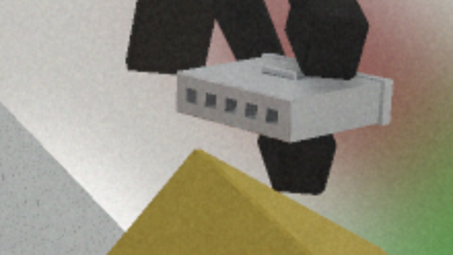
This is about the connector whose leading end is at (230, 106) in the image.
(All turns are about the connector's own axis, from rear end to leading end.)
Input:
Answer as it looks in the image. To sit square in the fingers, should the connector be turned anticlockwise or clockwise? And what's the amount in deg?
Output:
Clockwise, 16°

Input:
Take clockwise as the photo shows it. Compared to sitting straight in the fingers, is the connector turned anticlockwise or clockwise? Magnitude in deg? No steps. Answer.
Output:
Anticlockwise, 16°
